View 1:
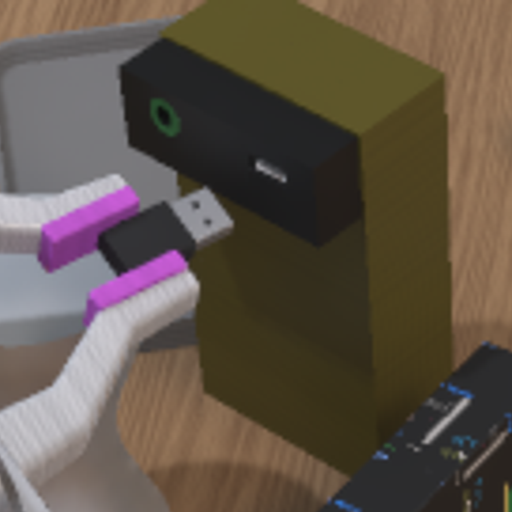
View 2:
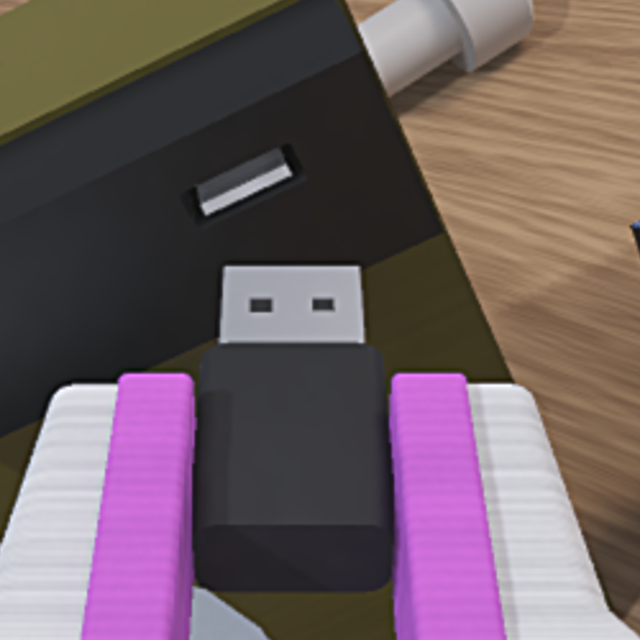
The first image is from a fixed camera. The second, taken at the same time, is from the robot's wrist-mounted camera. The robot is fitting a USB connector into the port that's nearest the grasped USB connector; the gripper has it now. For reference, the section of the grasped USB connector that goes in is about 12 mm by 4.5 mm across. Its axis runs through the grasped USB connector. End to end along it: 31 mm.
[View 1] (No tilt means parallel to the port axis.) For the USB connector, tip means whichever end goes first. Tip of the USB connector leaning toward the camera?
Yes
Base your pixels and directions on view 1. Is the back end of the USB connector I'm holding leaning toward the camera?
No.
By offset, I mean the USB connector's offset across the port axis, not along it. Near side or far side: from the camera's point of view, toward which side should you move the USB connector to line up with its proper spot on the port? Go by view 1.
Far side
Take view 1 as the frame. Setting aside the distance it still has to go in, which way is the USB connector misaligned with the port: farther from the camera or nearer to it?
Nearer
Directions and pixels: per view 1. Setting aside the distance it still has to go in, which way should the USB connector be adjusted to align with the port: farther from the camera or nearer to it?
Farther
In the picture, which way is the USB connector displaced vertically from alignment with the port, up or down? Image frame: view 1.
Down
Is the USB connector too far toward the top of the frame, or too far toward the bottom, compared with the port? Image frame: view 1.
Too far toward the bottom
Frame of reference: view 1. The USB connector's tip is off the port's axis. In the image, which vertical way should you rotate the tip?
Up
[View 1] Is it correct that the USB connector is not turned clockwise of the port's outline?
No
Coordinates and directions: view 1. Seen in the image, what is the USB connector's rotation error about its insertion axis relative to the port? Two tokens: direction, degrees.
clockwise 23
